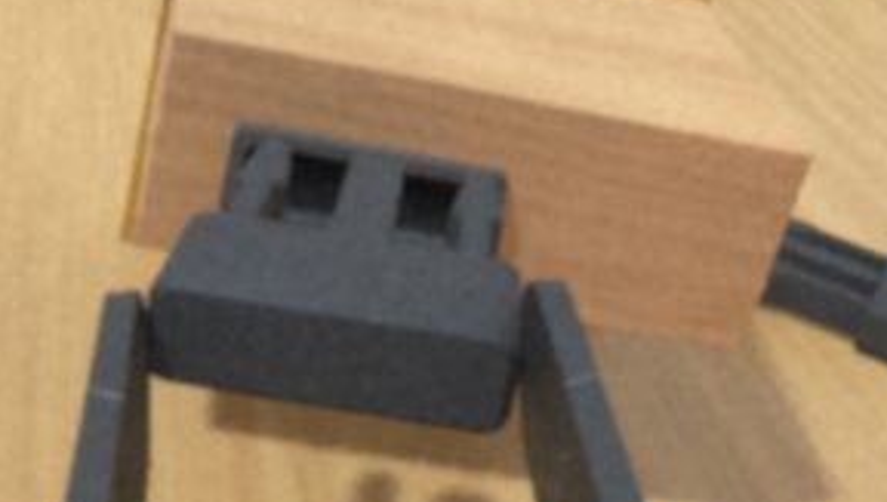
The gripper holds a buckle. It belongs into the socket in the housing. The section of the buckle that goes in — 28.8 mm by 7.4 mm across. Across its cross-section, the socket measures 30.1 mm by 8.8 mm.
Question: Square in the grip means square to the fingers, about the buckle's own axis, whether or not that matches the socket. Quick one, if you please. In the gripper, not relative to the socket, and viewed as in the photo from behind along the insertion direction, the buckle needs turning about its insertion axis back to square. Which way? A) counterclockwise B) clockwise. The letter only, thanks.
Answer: A
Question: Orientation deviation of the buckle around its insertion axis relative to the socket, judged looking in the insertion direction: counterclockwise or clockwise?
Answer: counterclockwise
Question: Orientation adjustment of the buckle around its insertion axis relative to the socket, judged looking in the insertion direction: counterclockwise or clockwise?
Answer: clockwise
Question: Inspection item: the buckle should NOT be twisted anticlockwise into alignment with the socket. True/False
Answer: True
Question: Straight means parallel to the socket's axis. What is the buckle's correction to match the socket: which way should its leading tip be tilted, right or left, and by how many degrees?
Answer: Left, 8 degrees
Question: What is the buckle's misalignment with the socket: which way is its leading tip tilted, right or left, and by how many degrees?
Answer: Right, 8 degrees
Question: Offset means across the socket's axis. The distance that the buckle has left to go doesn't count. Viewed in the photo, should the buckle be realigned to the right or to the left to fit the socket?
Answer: Left
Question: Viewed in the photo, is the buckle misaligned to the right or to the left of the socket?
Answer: Right
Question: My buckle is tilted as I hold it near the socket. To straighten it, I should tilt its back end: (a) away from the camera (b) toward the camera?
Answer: a
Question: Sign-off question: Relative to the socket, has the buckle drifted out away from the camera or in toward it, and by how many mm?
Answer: In toward the camera, 5.5 mm
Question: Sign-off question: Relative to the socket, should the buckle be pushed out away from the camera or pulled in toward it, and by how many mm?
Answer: Out away from the camera, 5.5 mm
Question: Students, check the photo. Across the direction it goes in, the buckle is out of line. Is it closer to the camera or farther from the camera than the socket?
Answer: Closer
